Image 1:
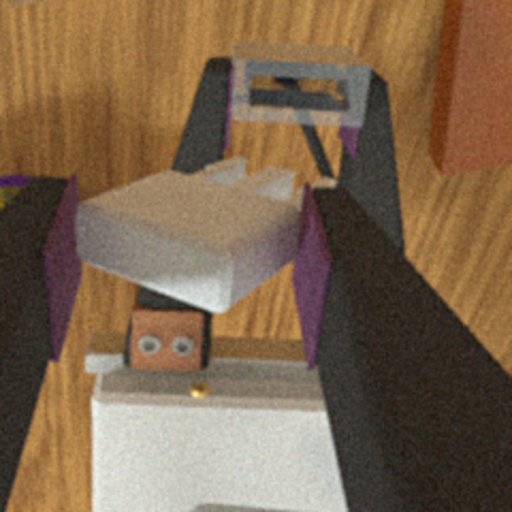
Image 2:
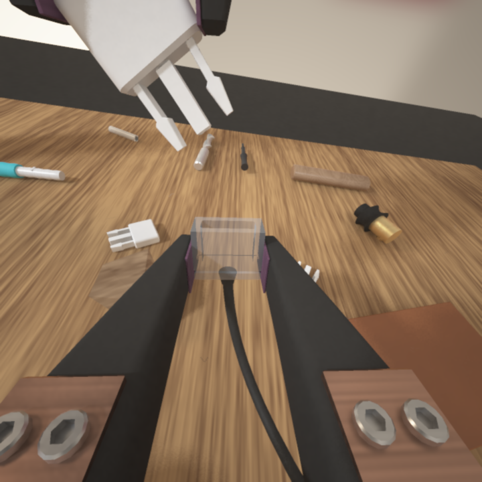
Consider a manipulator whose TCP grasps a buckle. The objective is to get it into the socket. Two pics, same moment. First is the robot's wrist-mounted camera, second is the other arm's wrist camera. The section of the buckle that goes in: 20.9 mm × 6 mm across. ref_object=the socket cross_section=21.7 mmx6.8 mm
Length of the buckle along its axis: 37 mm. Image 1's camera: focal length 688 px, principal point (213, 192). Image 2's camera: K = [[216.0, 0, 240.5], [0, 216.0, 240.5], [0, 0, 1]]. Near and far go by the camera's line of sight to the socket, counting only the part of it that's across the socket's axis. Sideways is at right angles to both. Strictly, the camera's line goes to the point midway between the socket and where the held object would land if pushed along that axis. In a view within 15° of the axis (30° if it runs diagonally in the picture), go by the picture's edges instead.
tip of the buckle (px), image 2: (205, 131)

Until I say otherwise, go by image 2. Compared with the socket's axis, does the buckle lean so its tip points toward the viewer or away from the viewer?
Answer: toward
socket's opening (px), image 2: (228, 224)
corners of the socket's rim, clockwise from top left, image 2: (201, 220), (254, 221), (256, 228), (199, 227)
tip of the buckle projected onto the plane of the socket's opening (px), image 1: (264, 127)
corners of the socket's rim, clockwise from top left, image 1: (250, 74), (354, 80), (349, 112), (248, 106)
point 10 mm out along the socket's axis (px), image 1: (307, 106)

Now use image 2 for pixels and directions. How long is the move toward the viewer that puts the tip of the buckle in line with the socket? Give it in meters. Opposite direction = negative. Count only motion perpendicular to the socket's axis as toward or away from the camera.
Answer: -0.0074

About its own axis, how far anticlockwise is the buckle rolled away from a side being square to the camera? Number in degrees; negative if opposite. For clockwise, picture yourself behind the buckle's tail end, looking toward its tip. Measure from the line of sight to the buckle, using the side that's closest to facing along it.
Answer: -6

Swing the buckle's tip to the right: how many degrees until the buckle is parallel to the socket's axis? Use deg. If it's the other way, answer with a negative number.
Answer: -34

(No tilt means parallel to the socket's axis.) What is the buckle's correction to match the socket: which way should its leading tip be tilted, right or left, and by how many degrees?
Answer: Left, 34 degrees
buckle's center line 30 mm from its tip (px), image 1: (177, 238)
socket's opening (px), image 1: (300, 93)
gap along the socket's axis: 0.0333 m
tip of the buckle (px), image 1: (282, 184)
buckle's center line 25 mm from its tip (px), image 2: (141, 30)
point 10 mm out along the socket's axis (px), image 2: (228, 200)
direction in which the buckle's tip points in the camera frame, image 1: [0.55, -0.25, 0.80]
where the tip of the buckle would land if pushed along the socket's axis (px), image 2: (209, 233)

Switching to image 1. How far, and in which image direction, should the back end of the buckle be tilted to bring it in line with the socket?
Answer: 29° to the right

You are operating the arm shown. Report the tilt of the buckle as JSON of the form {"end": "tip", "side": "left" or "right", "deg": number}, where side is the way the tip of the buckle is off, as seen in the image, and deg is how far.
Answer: {"end": "tip", "side": "right", "deg": 29}

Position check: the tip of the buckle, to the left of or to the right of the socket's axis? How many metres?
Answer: left, 0.0097 m

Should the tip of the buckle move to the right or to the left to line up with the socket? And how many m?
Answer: right, 0.0097 m

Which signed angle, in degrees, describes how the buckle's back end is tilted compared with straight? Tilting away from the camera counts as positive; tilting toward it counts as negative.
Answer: -19°

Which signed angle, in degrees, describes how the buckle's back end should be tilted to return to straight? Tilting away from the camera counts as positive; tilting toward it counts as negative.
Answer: +19°
